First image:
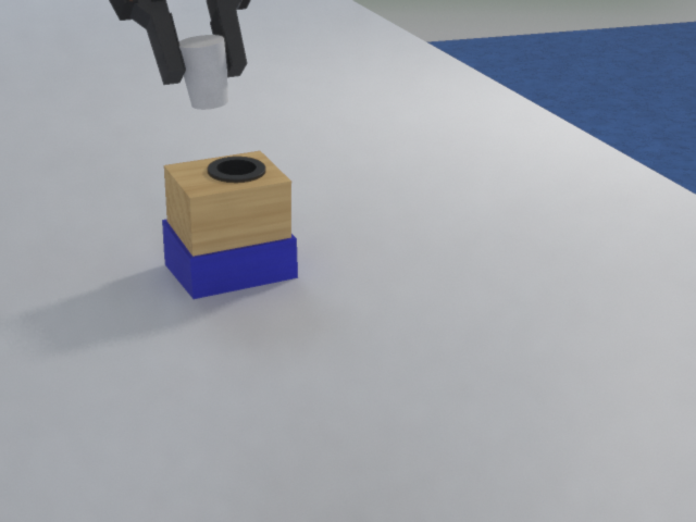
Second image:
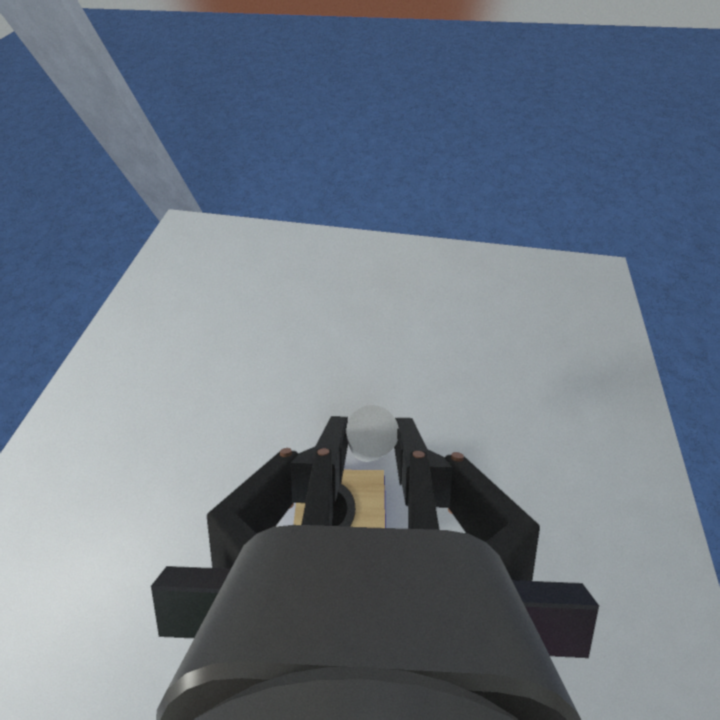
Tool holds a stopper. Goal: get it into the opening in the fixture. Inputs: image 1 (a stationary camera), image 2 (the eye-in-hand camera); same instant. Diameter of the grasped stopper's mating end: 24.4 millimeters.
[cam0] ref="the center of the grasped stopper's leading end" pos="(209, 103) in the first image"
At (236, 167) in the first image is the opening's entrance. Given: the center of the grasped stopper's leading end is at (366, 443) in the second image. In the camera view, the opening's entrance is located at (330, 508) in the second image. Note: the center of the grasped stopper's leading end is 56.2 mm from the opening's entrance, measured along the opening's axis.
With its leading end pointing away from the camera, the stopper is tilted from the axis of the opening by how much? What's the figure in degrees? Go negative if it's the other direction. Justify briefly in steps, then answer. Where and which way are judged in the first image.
Leading end at (209, 103)
30 mm back along its center line: (202, 51)
If it were straight, that would be at (208, 51)
The difference has a component of 0.7 px away from the camera
At about 0.55 px/mm, that's 0.7 / 0.55 = 1.3 mm
Its tail end leans asin(1.3 / 30) = 2° that way, so its leading end points towards the camera
Final answer: -2
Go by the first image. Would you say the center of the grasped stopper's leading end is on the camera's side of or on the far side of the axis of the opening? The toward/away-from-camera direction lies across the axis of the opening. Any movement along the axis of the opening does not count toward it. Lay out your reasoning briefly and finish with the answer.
Leading end at (209, 103), opening at (236, 167)
Gap along the axis ≈ 56.2 mm
Pushed straight in, it lands at (213, 193)
Its miss has a component of 26.1 px towards the camera
Scale that way ≈ 0.67 px/mm
Offset = 26.1 / 0.67 = 39.0 mm
Final answer: camera's side
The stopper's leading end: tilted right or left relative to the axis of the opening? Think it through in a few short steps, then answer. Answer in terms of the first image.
Leading end at (209, 103)
30 mm back along its center line: (202, 51)
If it were straight, that would be at (208, 51)
The difference has a component of 6.1 px left
At about 1.83 px/mm, that's 6.1 / 1.83 = 3.3 mm
Its tail end leans asin(3.3 / 30) = 6° that way, so its leading end points right
Final answer: right
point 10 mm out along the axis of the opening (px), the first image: (236, 152)
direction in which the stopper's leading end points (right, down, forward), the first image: [0.09, 0.89, 0.45]
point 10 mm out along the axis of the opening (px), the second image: (328, 507)
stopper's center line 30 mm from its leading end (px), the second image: (371, 432)
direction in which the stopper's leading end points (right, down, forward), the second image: [-0.07, 0.45, 0.89]
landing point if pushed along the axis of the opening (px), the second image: (367, 462)
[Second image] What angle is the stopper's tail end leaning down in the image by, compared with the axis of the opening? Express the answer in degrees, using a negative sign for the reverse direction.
+4
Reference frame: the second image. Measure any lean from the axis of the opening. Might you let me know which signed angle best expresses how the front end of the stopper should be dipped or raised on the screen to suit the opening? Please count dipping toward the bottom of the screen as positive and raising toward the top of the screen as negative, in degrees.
+4°
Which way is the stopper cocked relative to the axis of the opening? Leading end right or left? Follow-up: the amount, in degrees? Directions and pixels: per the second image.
left, 5°
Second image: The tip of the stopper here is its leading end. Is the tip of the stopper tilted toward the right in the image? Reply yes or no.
no
